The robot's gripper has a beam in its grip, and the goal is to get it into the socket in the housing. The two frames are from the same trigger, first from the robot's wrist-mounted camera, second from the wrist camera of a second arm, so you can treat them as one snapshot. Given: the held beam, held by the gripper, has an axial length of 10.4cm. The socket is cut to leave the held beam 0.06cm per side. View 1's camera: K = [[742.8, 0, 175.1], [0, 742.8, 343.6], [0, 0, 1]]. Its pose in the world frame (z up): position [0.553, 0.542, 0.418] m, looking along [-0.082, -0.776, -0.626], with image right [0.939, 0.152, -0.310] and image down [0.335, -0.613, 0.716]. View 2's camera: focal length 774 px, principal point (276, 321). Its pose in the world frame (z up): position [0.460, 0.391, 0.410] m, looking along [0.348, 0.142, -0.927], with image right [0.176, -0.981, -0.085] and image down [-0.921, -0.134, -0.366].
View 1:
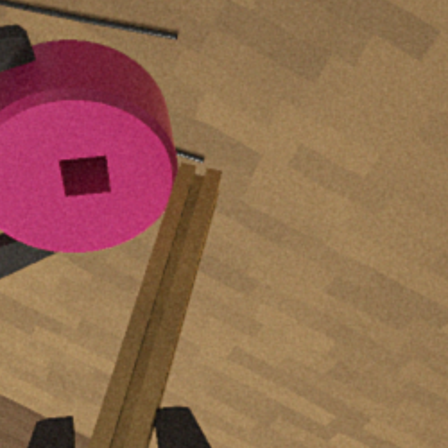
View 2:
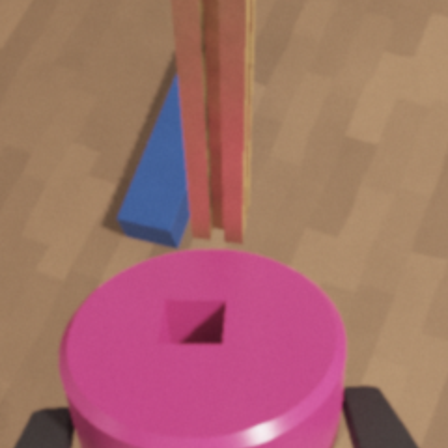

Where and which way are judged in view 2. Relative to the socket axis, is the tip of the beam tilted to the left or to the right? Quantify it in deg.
1 deg left
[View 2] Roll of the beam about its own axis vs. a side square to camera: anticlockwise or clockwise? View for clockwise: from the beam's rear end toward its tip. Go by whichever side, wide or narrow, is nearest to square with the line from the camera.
clockwise
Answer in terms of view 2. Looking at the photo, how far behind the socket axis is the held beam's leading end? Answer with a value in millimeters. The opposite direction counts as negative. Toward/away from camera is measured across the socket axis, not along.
26.6
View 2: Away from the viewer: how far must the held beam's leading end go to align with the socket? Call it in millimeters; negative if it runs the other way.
-26.6
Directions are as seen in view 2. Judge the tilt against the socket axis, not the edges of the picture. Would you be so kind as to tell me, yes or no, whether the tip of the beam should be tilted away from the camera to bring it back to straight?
No
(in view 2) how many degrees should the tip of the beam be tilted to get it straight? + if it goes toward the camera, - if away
+20°
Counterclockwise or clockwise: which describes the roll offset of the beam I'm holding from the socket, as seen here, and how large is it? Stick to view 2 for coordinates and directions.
Clockwise, 6°.
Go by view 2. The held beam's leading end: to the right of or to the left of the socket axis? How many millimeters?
6.8 mm right
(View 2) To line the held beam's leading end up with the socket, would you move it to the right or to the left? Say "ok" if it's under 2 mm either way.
left
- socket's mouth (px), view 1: (85, 176)
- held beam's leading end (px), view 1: (199, 181)
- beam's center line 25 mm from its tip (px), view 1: (176, 259)
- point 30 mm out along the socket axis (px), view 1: (92, 267)
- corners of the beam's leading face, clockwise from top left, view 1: (181, 162), (222, 170), (217, 200), (178, 192)
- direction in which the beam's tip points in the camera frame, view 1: [0.23, -0.81, 0.54]
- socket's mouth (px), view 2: (192, 321)
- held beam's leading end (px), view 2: (221, 220)
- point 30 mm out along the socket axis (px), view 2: (177, 176)
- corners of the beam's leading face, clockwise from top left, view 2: (200, 196), (249, 202), (242, 244), (192, 237)
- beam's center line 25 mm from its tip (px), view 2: (218, 138)
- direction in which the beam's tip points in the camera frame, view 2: [-0.05, 0.44, 0.90]
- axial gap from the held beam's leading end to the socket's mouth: 2.2 mm
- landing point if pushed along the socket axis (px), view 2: (221, 229)
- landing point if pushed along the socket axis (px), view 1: (198, 175)
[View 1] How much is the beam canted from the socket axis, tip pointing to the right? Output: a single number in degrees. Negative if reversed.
20
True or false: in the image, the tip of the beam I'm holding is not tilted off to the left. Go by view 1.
True
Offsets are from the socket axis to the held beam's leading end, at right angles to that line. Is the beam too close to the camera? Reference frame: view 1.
No.
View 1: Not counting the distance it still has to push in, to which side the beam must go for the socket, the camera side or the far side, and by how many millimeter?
To the camera side, 4.7 mm.
